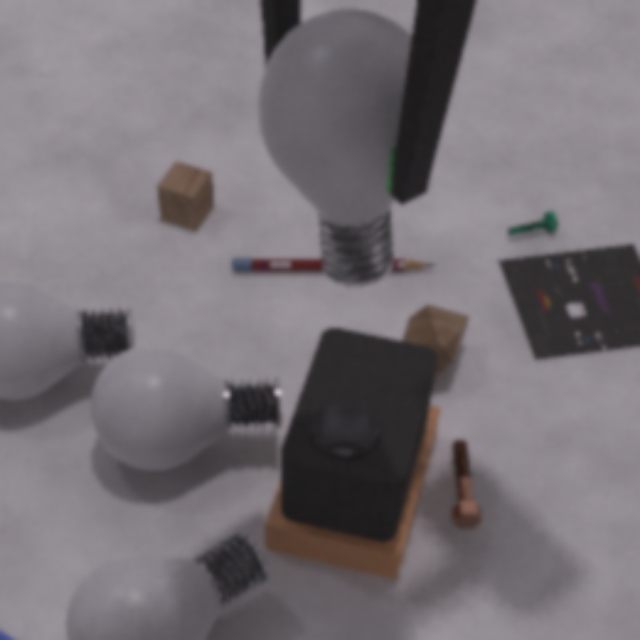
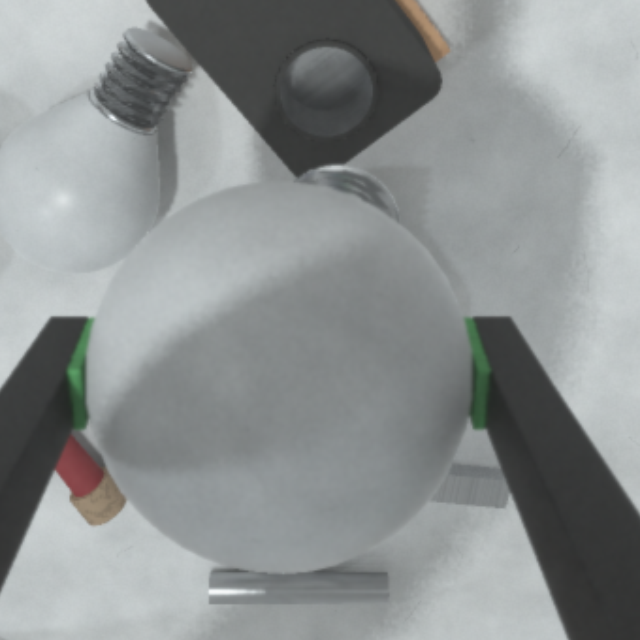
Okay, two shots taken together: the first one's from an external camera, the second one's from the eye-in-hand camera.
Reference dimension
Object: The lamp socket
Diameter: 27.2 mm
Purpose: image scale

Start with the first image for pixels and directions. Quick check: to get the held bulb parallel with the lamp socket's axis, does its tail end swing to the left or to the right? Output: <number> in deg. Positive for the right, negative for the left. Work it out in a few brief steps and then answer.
Leading end at (358, 267)
50 mm back along its center line: (349, 137)
If it were straight, that would be at (367, 151)
The difference has a component of 18.4 px to the left
At about 3.07 px/mm, that's 18.4 / 3.07 = 6.0 mm
Its tail end leans asin(6.0 / 50) = 7° that way, so its leading end points to the right
=> 7
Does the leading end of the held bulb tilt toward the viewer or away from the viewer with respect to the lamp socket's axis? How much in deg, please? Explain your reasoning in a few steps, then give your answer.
Leading end at (358, 267)
50 mm back along its center line: (349, 137)
If it were straight, that would be at (367, 151)
The difference has a component of 15.7 px away from the viewer
At about 2.03 px/mm, that's 15.7 / 2.03 = 7.7 mm
Its tail end leans asin(7.7 / 50) = 9° that way, so its leading end points toward the viewer
=> toward, 9°
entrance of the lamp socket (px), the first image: (345, 428)
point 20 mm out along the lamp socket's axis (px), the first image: (348, 397)
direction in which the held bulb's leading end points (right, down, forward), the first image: [0.10, 0.65, 0.76]
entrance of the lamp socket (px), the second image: (326, 92)
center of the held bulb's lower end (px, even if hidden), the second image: (340, 220)
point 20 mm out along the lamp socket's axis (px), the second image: (328, 113)
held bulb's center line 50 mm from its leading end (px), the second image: (292, 339)
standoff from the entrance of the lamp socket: 92.2 mm
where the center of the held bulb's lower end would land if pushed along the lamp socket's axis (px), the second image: (327, 93)
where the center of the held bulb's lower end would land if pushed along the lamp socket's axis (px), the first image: (345, 429)
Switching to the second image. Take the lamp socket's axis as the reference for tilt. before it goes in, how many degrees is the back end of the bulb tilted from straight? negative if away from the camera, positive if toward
+2°
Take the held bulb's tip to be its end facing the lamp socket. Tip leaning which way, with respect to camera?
Away from the camera.
